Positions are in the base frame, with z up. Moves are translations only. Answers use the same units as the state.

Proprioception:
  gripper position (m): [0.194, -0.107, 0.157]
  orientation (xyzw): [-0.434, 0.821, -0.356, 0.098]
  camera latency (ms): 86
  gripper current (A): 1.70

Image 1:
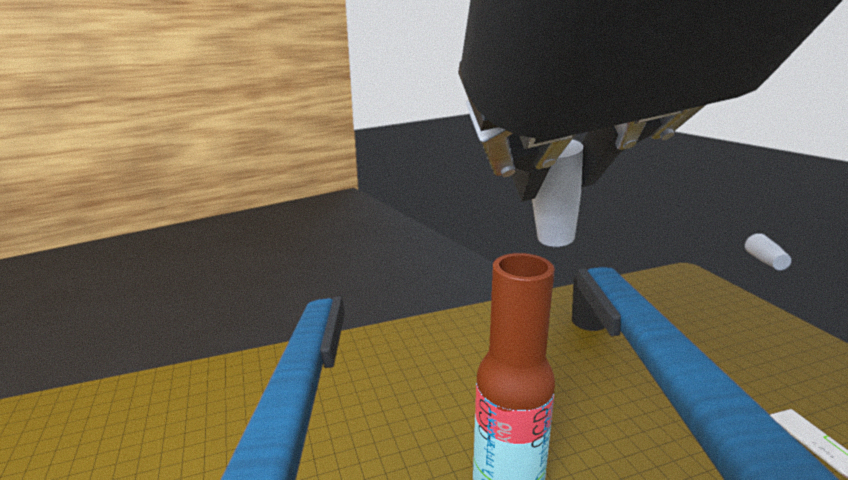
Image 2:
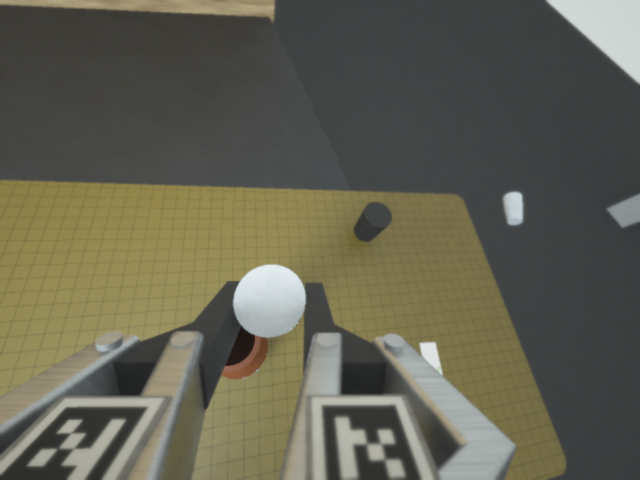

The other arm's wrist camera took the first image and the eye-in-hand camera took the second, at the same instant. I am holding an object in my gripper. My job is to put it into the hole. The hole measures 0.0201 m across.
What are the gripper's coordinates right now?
[0.194, -0.107, 0.157]
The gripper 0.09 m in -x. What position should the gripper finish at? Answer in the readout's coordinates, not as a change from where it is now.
[0.104, -0.107, 0.157]
